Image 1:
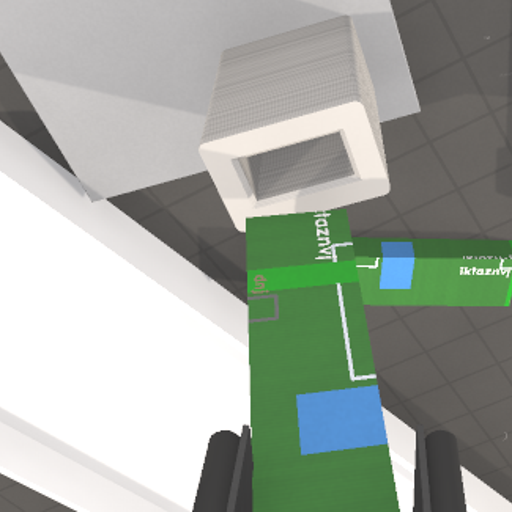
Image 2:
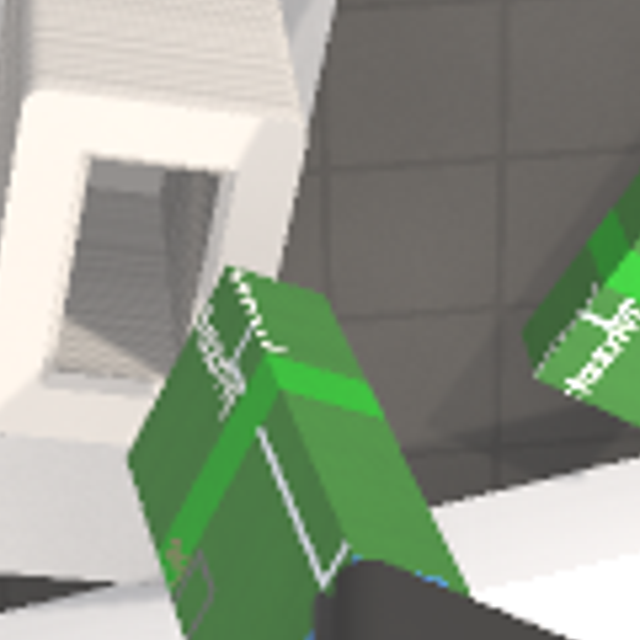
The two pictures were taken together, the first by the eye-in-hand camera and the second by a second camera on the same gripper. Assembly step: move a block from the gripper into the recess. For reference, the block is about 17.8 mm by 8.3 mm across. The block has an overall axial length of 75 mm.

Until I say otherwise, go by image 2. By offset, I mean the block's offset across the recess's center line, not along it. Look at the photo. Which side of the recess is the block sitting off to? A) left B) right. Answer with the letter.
B
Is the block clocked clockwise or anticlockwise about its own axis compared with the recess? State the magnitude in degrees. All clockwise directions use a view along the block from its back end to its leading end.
clockwise, 16°
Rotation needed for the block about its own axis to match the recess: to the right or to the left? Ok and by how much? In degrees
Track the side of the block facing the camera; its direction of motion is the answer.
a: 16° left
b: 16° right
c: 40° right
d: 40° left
a
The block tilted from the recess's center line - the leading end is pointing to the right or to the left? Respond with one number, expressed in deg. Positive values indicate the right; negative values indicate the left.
-8
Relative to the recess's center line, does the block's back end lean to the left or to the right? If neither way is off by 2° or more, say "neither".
right
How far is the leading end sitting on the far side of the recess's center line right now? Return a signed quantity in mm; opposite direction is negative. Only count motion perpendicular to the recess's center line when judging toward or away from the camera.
+4
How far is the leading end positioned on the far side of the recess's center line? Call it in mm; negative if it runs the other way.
+4
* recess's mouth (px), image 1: (297, 170)
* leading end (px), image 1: (297, 228)
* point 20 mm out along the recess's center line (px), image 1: (295, 239)
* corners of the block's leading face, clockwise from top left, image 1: (245, 216), (346, 207), (346, 239), (249, 248)
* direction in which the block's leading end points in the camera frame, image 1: [-0.14, -0.62, 0.77]
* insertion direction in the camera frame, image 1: [-0.07, -0.52, 0.85]
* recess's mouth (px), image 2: (136, 280)
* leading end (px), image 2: (223, 374)
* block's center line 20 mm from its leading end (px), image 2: (286, 531)
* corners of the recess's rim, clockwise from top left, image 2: (90, 164), (222, 180), (179, 391), (52, 378)
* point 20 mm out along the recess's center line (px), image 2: (148, 431)
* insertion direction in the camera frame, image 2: [-0.12, -0.50, 0.86]
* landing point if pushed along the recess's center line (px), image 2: (215, 312)
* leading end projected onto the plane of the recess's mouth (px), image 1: (297, 199)
